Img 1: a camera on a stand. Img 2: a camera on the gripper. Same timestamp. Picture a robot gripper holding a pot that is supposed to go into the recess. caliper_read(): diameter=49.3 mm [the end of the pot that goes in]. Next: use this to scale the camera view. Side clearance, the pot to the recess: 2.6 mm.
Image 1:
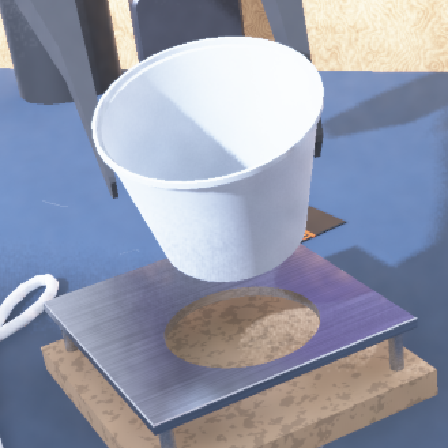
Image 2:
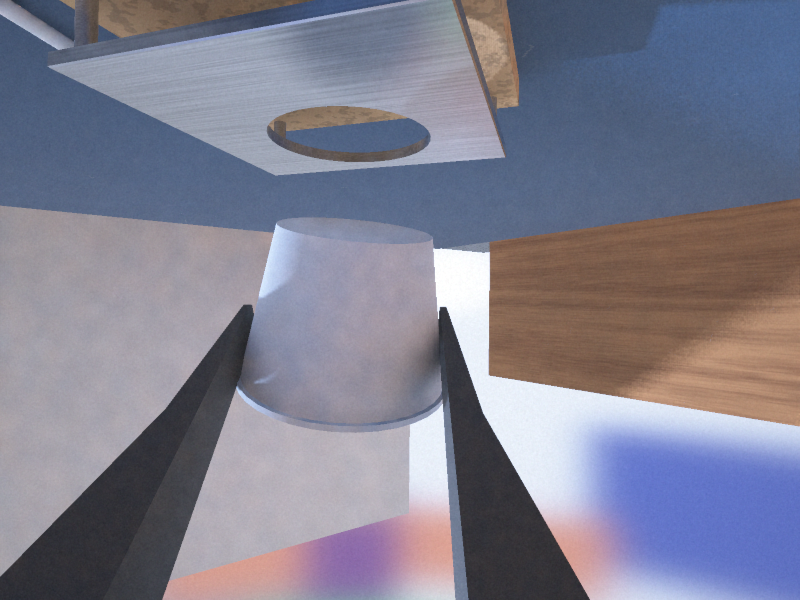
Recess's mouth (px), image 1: (241, 325)
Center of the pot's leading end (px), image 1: (233, 229)
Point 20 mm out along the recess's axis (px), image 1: (234, 274)
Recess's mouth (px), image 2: (350, 138)
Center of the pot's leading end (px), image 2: (356, 229)
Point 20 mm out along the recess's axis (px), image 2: (349, 197)
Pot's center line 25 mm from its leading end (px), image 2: (349, 304)
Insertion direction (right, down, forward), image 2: [0.01, -1.00, 0.02]
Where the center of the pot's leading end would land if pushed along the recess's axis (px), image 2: (357, 129)
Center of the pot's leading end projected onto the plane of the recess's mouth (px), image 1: (245, 310)
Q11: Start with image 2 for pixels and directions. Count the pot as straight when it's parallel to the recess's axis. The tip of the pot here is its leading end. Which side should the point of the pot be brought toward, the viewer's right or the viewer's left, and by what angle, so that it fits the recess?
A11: The viewer's left, 4°
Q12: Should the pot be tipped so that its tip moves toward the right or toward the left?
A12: Its tip should move toward the left.
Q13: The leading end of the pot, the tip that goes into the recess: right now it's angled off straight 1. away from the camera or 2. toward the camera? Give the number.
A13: 2
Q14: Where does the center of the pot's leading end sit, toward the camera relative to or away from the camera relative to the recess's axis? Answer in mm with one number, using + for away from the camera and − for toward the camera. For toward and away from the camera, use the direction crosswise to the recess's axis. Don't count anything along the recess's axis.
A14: -9.4
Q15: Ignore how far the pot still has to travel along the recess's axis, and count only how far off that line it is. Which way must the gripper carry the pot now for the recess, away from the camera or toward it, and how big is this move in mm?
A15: Away from the camera, 9.4 mm.
